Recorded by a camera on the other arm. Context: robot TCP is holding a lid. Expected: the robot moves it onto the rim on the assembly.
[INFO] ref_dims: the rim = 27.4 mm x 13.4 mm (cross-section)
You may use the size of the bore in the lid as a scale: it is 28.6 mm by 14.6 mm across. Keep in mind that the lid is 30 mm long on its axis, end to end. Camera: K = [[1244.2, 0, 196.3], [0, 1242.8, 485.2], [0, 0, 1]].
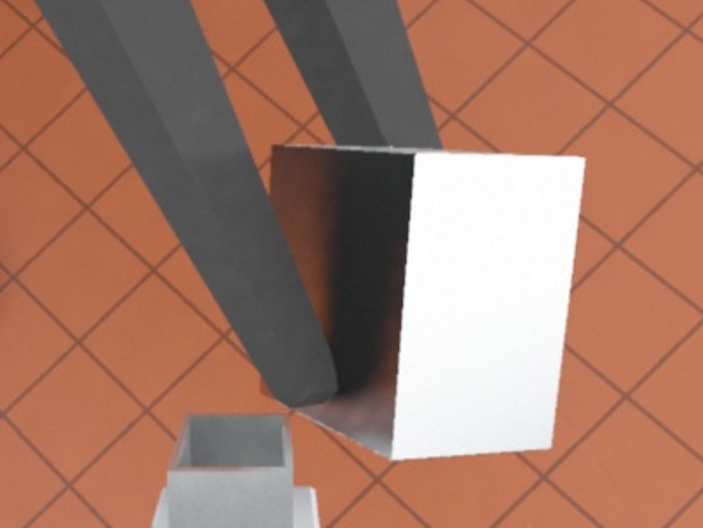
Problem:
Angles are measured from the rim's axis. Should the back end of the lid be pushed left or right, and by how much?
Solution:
Left, 3°
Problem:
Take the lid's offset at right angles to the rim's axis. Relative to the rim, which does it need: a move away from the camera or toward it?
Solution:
toward
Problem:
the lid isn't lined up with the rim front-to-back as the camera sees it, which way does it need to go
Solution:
forward, toward the camera
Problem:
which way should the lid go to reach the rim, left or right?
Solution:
left
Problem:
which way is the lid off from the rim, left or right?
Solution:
right
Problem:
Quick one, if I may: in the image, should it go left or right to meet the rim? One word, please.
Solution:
left
